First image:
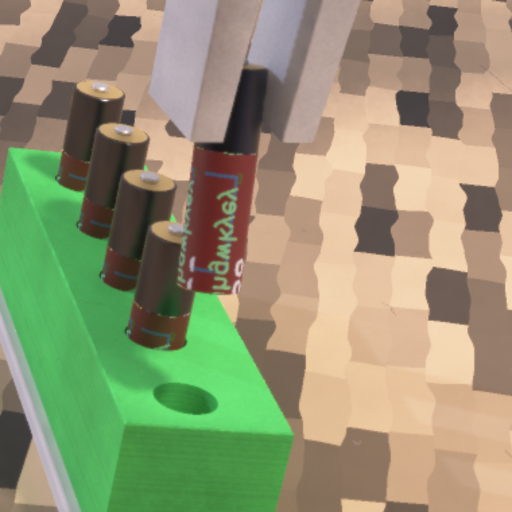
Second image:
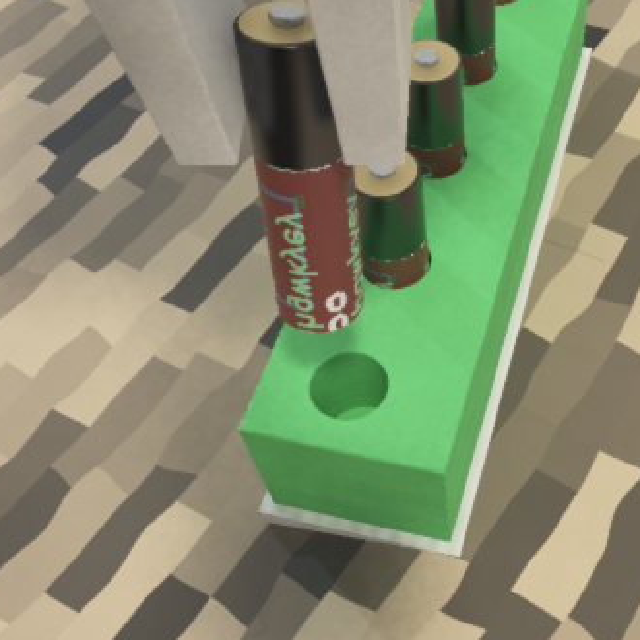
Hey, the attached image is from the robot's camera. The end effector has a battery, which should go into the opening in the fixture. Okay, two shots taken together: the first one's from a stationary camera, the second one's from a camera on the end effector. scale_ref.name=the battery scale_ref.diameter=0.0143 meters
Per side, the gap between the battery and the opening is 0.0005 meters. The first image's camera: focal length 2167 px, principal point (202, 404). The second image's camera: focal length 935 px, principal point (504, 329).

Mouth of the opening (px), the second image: (349, 385)
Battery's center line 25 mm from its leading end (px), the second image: (306, 180)
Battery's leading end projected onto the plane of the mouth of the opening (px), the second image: (343, 390)

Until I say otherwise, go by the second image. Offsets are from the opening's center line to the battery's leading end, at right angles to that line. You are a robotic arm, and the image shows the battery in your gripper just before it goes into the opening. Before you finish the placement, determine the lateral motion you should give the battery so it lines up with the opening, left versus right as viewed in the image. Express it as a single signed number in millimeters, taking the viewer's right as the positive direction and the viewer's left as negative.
+1.3 mm

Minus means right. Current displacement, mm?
1.3 mm

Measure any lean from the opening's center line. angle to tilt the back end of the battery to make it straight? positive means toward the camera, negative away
+12°

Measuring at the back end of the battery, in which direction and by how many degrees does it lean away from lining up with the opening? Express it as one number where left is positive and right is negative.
-6°

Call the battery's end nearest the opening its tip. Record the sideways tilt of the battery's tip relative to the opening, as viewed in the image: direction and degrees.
Left, 6°
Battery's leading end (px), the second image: (321, 305)
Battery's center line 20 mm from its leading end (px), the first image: (219, 200)

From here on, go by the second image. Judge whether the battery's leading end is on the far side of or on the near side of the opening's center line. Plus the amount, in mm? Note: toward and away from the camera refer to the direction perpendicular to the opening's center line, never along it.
0.6 mm to the near side
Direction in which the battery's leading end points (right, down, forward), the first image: [-0.12, 0.96, 0.24]
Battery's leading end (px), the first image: (208, 288)

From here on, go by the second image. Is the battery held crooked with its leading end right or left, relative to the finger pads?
Left
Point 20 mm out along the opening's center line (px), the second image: (335, 328)
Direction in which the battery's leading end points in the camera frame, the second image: [-0.05, 0.73, 0.68]
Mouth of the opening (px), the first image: (185, 398)
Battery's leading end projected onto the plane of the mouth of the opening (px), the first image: (183, 400)
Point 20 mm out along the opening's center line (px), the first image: (203, 320)

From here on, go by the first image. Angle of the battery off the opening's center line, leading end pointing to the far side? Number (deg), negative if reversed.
-12

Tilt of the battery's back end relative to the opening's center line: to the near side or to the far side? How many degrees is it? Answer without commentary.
12 degrees to the far side

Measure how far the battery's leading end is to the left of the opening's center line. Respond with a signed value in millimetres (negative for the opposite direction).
0.4

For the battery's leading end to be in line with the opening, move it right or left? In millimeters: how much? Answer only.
0.4 mm right
